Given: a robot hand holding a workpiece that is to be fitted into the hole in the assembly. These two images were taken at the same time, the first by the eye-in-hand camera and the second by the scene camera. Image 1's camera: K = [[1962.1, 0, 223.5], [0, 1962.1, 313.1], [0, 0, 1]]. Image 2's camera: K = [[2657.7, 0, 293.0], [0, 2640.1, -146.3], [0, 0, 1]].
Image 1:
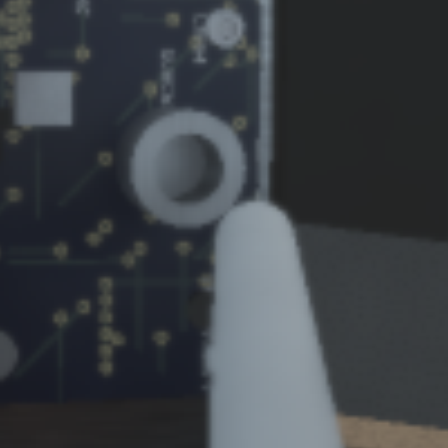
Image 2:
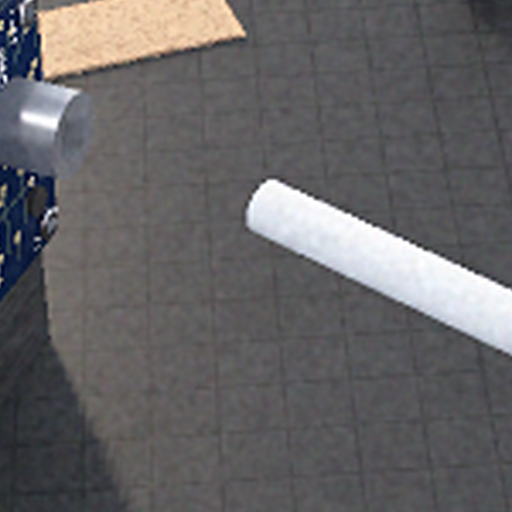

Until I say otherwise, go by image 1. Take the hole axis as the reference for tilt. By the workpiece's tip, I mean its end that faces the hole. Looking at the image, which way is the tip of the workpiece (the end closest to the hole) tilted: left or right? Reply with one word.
right
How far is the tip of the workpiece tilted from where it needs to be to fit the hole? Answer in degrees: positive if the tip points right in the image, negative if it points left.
+13°
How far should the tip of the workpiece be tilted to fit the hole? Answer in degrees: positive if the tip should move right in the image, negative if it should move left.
-13°
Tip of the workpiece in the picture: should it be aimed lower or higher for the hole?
lower
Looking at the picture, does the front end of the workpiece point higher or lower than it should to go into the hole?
higher
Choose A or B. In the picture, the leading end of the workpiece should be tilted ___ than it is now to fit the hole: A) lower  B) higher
A
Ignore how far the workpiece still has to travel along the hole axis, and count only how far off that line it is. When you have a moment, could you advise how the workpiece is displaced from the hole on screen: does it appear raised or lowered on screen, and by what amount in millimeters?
Lowered, 5.5 mm
